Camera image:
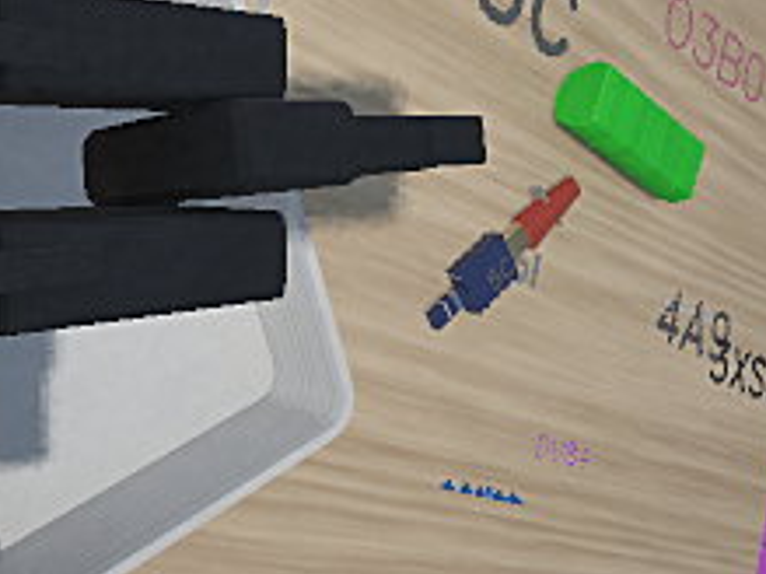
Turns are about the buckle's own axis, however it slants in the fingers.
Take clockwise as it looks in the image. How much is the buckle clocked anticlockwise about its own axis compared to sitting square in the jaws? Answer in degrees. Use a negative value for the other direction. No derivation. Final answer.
6
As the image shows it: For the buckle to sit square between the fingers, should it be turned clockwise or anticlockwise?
Clockwise
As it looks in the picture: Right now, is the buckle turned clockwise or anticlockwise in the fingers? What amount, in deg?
Anticlockwise, 6°
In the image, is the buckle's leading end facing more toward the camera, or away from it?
Away
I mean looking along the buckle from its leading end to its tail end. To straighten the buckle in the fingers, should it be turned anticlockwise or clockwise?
Anticlockwise
